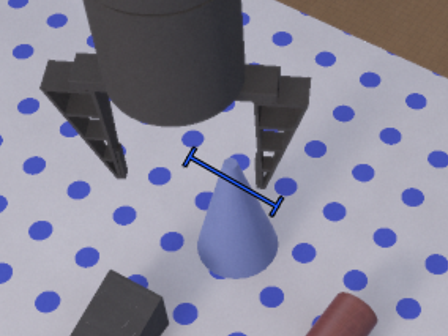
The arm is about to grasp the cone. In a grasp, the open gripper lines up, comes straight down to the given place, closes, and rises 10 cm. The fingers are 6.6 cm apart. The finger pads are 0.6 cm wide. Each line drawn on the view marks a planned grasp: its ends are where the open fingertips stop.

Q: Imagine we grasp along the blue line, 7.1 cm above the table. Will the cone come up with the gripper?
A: Yes
